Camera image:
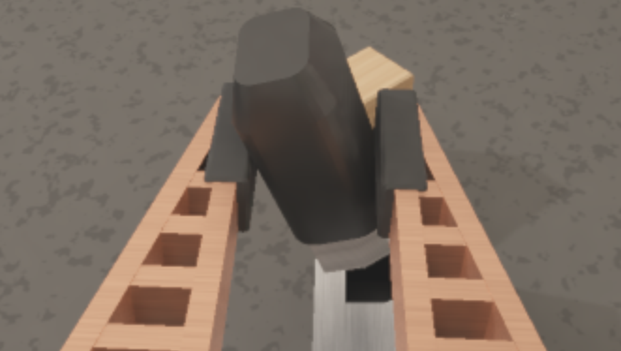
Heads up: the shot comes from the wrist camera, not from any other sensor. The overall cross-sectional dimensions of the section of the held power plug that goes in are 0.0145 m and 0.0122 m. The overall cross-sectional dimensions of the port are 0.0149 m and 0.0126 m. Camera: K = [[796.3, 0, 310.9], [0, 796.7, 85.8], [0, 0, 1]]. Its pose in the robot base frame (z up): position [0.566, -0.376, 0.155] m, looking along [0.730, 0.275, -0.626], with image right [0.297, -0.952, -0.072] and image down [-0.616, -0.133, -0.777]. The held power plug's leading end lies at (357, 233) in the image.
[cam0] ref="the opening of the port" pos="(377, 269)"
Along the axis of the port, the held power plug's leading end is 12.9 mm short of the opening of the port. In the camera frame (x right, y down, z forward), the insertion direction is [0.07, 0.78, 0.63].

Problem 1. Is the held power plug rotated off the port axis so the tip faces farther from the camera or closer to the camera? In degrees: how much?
6 deg farther
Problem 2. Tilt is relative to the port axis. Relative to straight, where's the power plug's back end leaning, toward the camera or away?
It's leaning toward the camera.
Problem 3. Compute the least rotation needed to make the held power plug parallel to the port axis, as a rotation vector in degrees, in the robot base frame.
[11, 9, 0]
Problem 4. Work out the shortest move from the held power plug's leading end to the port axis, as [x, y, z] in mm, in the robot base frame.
[2.8, -2.8, 0.0]
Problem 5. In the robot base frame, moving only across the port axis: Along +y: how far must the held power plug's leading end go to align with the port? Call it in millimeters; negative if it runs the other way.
-2.8
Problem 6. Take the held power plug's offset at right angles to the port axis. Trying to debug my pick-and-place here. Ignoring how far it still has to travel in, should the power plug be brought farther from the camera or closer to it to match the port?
Farther
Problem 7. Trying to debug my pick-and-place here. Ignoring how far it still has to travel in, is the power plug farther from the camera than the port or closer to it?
Closer
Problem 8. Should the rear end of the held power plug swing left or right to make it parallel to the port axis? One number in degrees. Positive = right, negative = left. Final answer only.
+13
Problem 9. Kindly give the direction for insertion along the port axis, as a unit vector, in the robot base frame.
[0.00, 0.00, -1.00]
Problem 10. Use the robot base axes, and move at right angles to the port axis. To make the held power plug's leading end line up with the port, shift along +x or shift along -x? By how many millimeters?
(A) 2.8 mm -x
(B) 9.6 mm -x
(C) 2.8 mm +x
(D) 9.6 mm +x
C
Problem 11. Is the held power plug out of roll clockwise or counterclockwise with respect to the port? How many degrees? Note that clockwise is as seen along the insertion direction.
0 deg
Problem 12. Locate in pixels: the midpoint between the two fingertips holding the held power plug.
(318, 110)
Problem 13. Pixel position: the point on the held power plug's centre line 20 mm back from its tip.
(326, 164)
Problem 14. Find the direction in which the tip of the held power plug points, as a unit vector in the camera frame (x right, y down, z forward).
[0.29, 0.68, 0.67]
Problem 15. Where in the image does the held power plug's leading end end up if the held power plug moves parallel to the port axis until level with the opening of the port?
(360, 278)
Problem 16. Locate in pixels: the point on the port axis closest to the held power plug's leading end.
(376, 224)
